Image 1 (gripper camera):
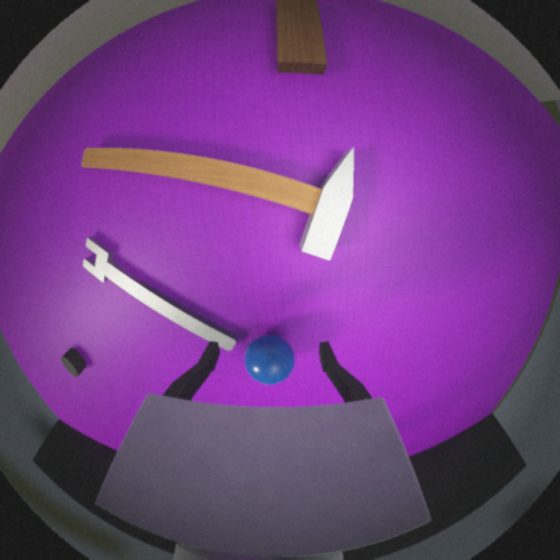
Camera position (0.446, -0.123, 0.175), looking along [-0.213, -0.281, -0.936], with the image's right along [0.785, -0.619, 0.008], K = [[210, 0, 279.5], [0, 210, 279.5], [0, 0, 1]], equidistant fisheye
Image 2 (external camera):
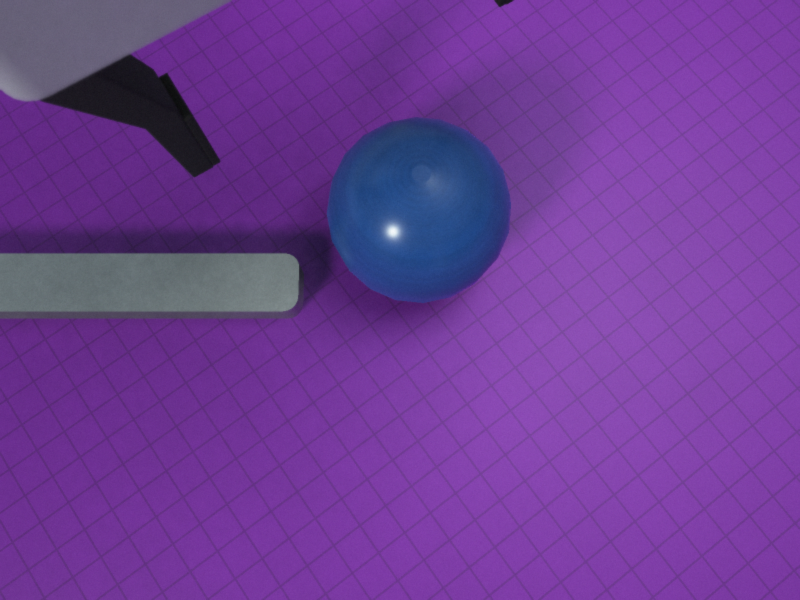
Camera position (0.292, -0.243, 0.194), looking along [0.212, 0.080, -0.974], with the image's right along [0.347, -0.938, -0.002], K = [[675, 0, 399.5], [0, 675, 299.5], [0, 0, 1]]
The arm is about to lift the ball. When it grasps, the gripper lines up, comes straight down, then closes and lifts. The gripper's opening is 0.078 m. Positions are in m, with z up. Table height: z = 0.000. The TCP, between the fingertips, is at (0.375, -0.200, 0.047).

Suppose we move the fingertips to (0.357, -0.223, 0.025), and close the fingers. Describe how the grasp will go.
It's held firmly, and lifts cleanly.

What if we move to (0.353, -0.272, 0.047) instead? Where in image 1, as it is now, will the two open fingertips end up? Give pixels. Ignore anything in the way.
(259, 402) and (338, 398)

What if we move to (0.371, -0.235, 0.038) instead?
(247, 367) and (334, 365)

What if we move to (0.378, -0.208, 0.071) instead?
(222, 373) and (333, 372)
